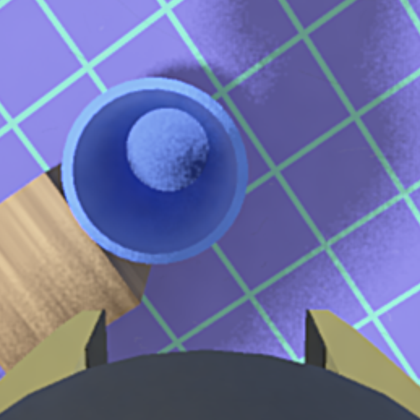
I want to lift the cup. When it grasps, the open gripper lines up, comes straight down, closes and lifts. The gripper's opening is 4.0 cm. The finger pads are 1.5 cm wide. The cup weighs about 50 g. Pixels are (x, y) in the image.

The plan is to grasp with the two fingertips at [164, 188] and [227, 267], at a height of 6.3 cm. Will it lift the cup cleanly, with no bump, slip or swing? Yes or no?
Yes
